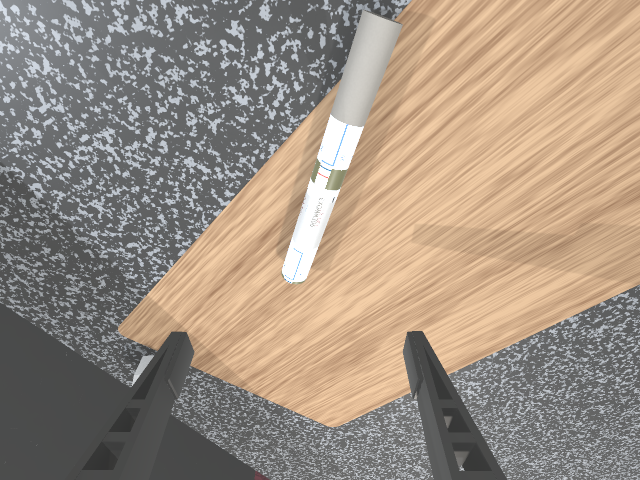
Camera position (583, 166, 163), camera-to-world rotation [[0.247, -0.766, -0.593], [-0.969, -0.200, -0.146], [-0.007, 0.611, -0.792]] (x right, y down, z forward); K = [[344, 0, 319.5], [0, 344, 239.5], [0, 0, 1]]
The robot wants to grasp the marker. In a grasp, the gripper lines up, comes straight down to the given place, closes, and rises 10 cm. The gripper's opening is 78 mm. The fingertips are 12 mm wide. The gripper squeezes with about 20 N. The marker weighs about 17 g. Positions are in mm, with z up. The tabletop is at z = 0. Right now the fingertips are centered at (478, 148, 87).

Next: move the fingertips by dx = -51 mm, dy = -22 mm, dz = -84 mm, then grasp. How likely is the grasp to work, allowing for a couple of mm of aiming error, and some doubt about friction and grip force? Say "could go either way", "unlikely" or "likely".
unlikely

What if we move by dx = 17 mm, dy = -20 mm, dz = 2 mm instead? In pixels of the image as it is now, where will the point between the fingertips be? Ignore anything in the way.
(364, 326)

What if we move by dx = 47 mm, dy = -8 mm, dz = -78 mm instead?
(344, 143)
